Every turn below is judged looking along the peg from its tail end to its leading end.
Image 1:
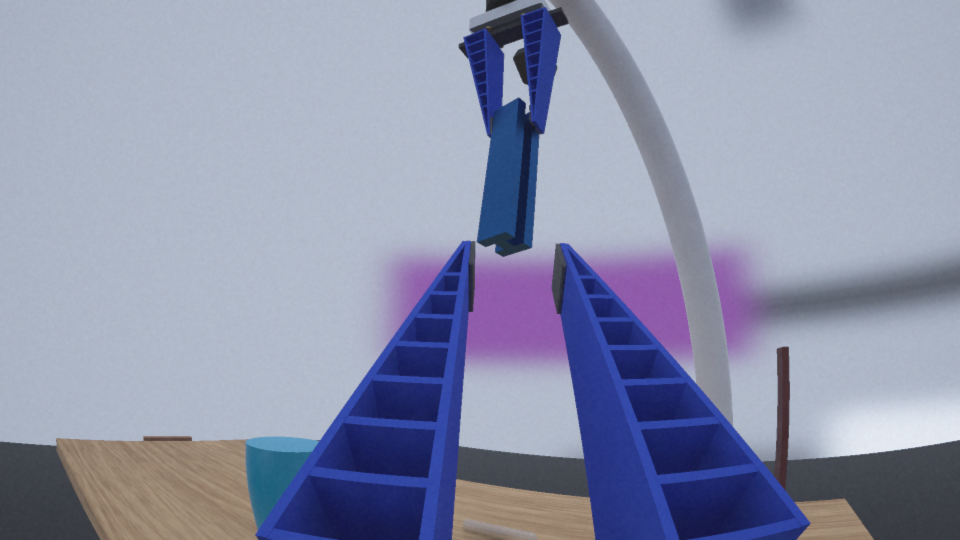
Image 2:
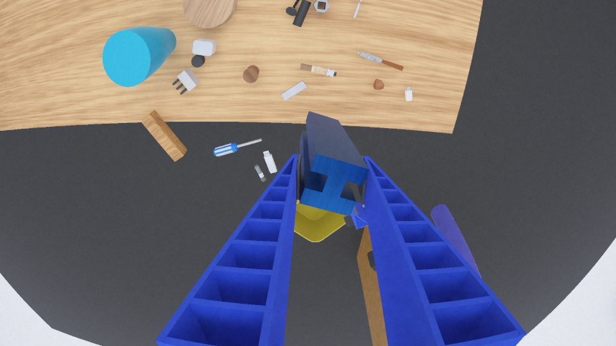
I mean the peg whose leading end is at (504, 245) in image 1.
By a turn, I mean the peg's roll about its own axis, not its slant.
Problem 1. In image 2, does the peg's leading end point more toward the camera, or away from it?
Away

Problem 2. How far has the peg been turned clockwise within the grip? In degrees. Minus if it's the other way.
16.4

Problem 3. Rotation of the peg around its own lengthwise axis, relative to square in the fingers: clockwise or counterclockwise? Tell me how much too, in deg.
Clockwise, 16.4 deg
